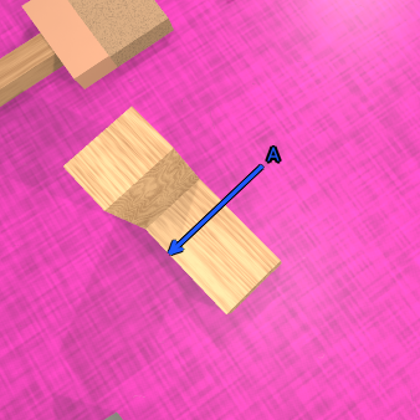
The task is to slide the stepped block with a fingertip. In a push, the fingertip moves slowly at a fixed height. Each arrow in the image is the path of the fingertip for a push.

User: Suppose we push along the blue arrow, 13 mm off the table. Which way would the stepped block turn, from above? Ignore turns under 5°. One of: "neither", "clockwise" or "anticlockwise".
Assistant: clockwise
